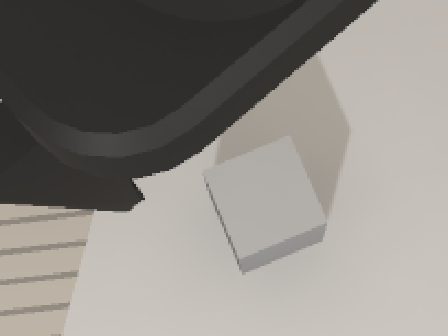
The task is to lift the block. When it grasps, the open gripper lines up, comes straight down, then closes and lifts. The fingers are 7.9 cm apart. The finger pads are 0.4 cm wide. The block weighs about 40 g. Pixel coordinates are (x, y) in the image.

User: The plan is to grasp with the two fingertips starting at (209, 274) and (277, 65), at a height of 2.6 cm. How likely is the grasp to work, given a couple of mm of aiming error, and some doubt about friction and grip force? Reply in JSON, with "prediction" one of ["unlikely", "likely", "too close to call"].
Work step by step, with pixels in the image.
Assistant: Way in: clear.
The fingers overlap it by 1.7 cm from their tips.
They meet a corner or a slope.
That's too steep for friction to hold.
Answer: {"prediction": "unlikely"}
